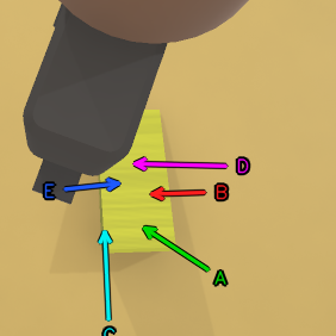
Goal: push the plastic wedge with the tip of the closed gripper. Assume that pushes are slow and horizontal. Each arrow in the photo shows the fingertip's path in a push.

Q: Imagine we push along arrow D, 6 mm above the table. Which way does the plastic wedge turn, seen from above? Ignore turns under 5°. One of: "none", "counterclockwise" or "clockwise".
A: counterclockwise
